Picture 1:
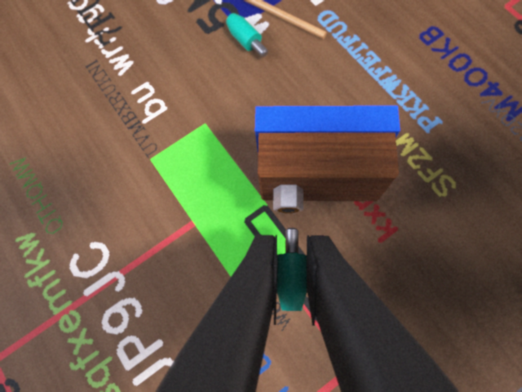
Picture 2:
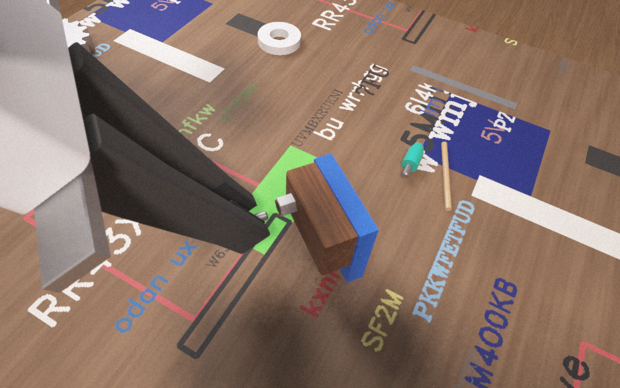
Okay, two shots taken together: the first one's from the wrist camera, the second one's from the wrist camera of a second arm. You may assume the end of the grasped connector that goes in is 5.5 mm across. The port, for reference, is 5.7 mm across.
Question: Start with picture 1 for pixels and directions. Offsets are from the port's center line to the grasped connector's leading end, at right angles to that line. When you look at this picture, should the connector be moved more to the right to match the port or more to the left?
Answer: left
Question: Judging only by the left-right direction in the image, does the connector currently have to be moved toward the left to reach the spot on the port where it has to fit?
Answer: Yes
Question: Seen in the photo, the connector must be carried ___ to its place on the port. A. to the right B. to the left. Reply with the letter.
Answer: B
